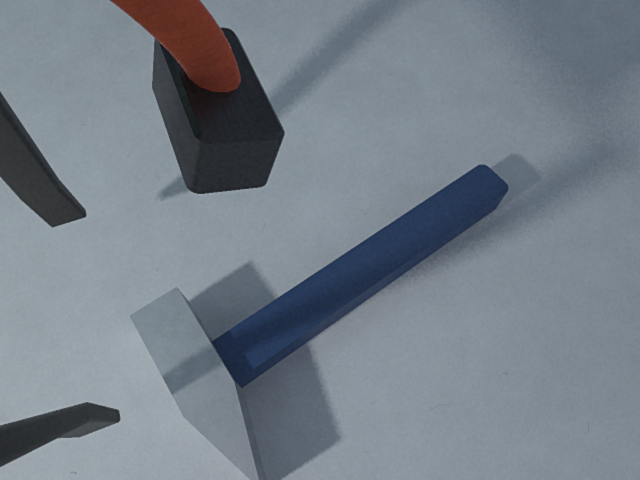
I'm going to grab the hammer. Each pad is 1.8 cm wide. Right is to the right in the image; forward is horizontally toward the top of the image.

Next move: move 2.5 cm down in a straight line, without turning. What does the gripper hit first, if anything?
Nothing
